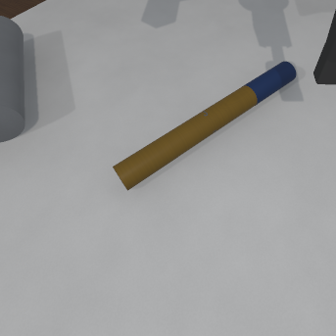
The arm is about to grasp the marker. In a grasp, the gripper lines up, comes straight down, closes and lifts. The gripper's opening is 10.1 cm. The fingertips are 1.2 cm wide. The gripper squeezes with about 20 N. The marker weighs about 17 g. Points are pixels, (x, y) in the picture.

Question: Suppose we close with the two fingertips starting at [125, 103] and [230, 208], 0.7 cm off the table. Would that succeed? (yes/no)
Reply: yes
